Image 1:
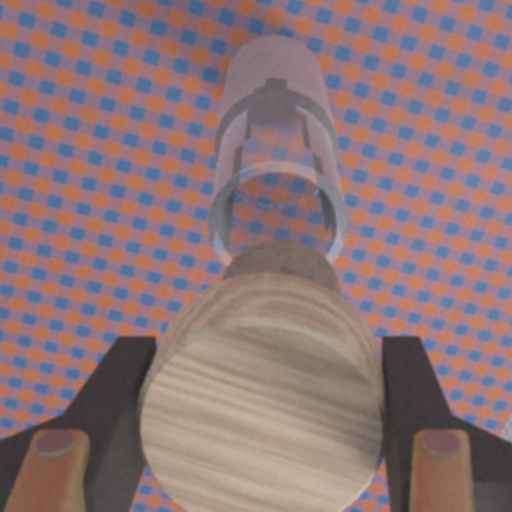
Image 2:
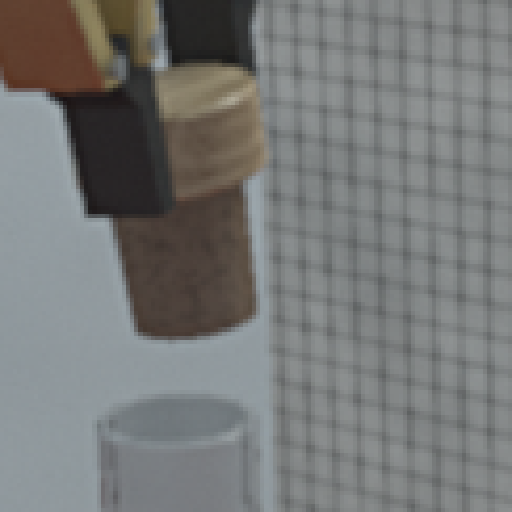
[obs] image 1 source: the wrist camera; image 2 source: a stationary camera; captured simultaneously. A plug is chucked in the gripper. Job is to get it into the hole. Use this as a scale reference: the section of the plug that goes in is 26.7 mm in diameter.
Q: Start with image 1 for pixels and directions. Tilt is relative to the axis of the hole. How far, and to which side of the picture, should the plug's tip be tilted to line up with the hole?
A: 4.1° to the left
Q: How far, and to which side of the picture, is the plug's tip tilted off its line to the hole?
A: 4.1° to the right
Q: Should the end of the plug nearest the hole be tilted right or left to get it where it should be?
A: left
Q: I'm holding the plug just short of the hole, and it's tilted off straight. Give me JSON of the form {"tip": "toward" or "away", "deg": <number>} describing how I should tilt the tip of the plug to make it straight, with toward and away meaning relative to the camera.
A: {"tip": "toward", "deg": 5.1}
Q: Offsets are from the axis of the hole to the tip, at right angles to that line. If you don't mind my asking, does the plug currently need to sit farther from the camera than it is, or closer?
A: closer
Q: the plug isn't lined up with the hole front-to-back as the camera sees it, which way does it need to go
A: forward, toward the camera
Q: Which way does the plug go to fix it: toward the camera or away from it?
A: Toward the camera, 5.1 mm.
